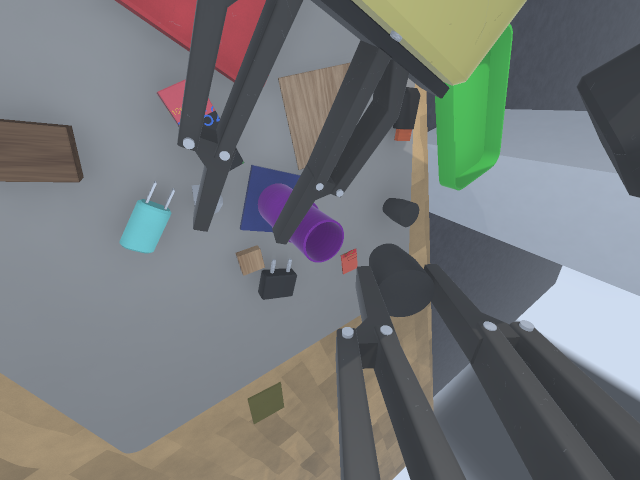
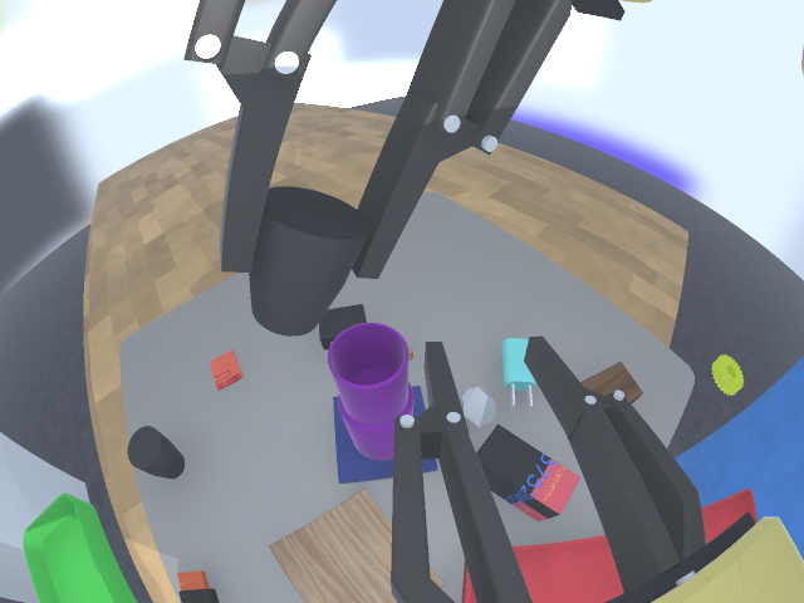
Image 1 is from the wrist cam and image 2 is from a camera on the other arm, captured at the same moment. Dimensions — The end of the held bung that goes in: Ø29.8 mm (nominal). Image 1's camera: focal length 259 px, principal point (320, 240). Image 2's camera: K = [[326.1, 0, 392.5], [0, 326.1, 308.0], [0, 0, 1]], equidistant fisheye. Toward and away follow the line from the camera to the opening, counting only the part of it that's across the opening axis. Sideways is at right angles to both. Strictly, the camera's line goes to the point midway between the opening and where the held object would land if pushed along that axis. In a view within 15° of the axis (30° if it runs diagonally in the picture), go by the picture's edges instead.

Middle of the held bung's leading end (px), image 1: (386, 258)
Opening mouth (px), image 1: (324, 241)
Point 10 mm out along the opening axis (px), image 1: (332, 248)
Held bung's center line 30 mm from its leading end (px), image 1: (401, 287)
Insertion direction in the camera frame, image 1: [-0.50, -0.41, 0.76]
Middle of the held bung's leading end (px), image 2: (285, 311)
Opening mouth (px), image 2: (367, 353)
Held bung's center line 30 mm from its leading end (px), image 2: (308, 229)
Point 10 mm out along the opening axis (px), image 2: (364, 338)
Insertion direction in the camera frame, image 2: [0.04, 0.68, 0.73]
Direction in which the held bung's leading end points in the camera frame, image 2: [-0.39, 0.75, 0.54]
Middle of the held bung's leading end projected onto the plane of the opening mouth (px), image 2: (311, 372)
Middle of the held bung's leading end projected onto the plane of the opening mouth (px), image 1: (352, 236)
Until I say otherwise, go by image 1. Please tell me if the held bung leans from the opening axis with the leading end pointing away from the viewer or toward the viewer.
Away
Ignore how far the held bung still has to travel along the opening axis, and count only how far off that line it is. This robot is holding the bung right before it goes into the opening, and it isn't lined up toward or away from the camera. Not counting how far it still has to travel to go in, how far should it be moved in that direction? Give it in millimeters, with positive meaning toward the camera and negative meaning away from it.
+19.0 mm
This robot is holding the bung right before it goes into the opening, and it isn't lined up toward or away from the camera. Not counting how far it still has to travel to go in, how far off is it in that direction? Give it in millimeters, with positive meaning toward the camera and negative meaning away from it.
-19.0 mm
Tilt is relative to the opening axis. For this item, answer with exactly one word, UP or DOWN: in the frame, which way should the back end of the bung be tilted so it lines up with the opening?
UP
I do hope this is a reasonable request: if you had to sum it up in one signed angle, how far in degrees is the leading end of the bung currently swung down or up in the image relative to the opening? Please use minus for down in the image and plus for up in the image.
+18°
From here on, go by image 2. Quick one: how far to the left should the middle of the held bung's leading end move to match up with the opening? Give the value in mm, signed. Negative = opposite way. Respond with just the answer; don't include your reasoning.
-24.5
